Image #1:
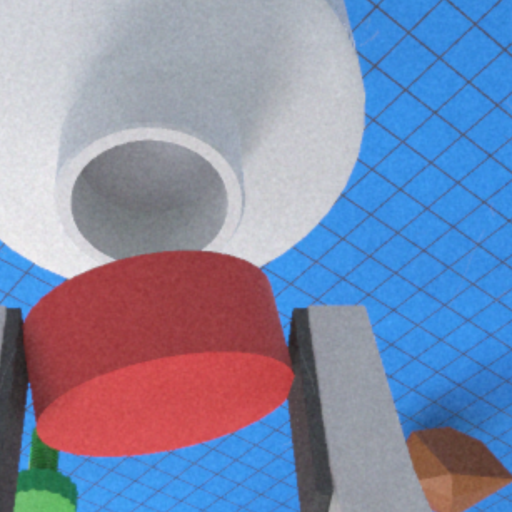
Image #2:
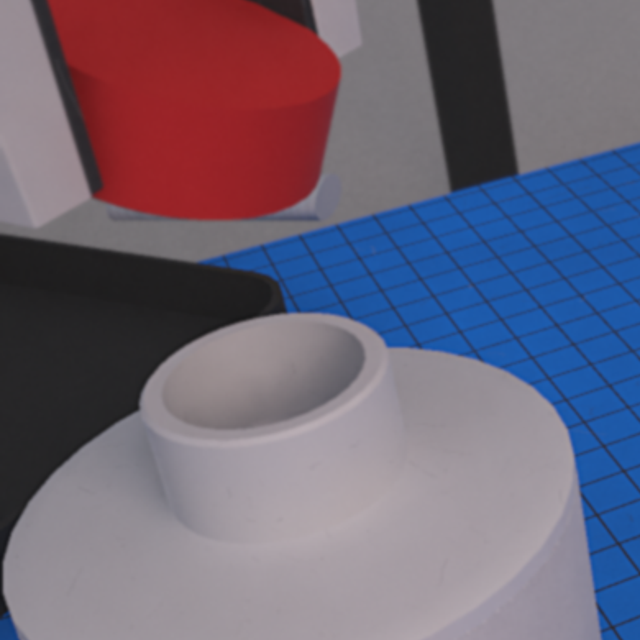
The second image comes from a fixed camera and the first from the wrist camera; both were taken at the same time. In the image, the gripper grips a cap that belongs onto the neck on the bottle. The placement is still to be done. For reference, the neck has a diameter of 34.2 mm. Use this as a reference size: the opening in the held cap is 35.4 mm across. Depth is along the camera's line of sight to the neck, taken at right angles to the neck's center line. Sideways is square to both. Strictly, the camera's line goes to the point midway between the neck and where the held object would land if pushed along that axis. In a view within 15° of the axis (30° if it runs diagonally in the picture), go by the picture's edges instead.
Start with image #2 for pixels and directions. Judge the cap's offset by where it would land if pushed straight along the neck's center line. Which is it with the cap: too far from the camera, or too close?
Too far from the camera, 4 mm.
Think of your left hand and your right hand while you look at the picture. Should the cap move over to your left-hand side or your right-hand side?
It should move over to the right-hand side.
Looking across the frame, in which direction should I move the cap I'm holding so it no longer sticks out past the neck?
To the right.
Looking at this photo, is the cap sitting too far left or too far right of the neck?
It's sitting too far left.
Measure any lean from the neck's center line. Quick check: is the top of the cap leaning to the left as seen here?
No.
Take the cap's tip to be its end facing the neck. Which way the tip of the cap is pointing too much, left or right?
It points too much to the left.
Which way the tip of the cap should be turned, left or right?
It should be turned to the right.
